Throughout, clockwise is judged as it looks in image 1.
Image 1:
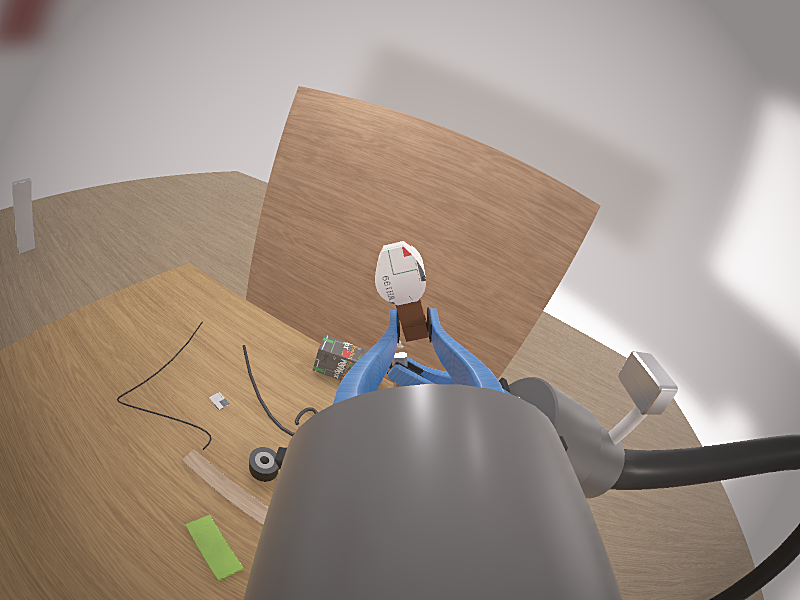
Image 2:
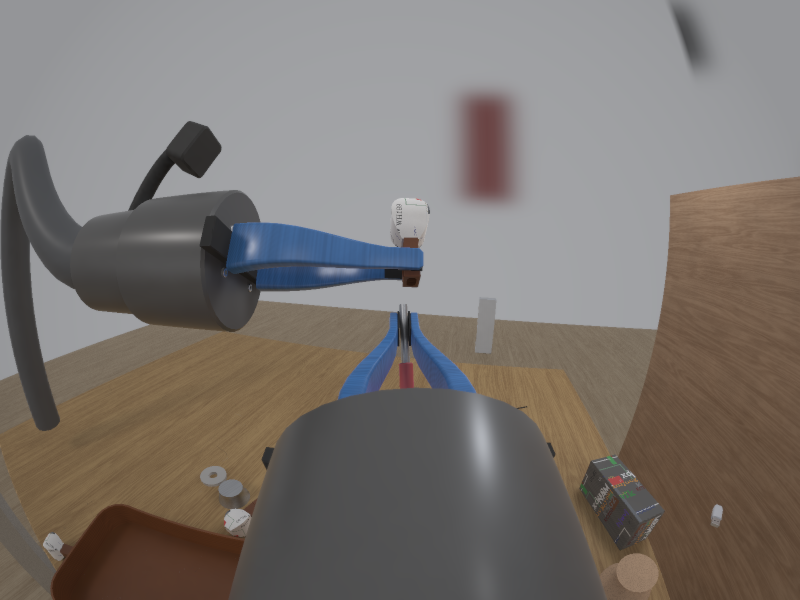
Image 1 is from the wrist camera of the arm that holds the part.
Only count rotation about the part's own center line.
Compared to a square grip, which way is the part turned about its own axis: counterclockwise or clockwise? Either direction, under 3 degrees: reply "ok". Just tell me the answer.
ok

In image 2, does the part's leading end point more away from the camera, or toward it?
Toward

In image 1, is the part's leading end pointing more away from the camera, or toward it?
Away

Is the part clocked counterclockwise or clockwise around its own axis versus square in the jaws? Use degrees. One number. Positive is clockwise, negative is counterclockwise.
0
